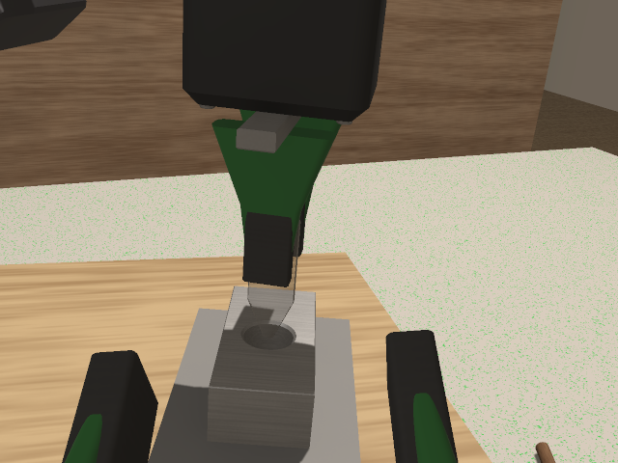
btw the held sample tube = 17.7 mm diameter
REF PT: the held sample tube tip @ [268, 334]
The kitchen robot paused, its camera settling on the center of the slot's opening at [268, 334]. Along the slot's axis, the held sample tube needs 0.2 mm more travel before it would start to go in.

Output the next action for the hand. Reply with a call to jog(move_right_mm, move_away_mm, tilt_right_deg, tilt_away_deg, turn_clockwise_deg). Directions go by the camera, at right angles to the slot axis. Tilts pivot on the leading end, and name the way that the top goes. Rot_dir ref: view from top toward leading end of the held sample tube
jog(0.1, 0.4, 0, 0, 0)
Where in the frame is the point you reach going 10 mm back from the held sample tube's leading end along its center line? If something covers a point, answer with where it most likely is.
[270, 312]
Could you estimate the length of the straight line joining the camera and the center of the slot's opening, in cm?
26.7 cm
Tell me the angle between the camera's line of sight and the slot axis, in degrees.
58
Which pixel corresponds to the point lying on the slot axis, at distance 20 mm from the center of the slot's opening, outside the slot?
[271, 288]
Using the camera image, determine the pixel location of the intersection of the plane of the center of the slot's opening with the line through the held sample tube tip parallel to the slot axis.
[268, 335]
